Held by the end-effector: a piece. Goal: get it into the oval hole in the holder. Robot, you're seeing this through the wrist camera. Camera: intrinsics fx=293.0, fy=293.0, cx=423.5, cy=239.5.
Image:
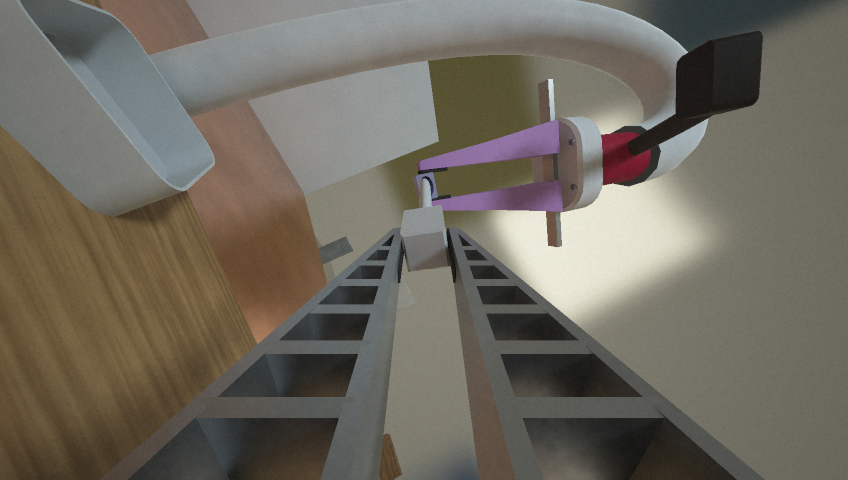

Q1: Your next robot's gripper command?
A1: Swing the piece's rear end 5° to the right and 15° toward the top of the picture, pivoting on its tip. Twist it 3° anticlockwise, as seen from its rear end. Move the piece 2 mm to the right. Then push it straight in.

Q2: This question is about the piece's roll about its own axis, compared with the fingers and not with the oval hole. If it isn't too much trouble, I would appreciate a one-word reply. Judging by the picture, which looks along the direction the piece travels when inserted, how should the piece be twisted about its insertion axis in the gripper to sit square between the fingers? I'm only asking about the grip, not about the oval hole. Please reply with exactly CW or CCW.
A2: CW

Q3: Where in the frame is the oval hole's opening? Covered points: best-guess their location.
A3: (427, 186)

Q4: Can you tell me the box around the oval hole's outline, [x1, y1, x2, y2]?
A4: [420, 176, 433, 196]

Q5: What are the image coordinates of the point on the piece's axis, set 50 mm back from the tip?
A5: (425, 218)

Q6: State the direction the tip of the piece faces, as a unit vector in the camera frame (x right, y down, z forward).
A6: [0.00, -0.44, 0.90]

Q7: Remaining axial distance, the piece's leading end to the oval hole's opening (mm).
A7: Unclear when looking along the axis: about 2 to 22 mm. A look from the side would settle it.

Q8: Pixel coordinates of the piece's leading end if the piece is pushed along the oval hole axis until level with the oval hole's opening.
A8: (424, 187)

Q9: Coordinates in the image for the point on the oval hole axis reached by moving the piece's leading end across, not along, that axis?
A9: (427, 186)
